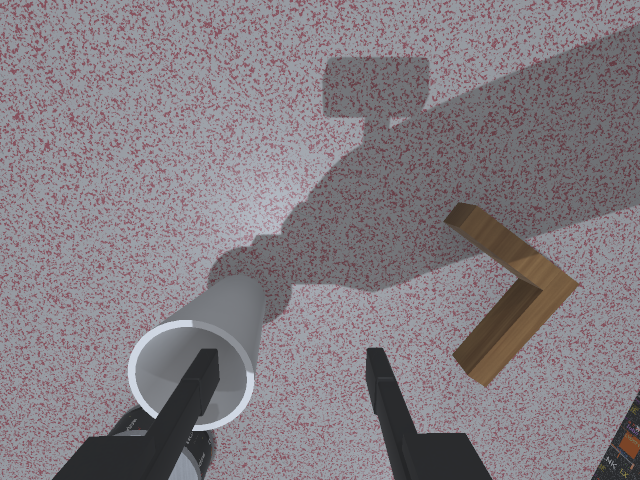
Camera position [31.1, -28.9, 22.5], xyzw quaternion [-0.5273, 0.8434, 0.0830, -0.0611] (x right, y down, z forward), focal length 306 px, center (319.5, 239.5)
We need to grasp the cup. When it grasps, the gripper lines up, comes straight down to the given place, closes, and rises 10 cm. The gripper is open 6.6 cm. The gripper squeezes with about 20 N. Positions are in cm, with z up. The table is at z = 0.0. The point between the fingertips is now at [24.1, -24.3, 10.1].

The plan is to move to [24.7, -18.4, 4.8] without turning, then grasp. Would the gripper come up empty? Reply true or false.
true
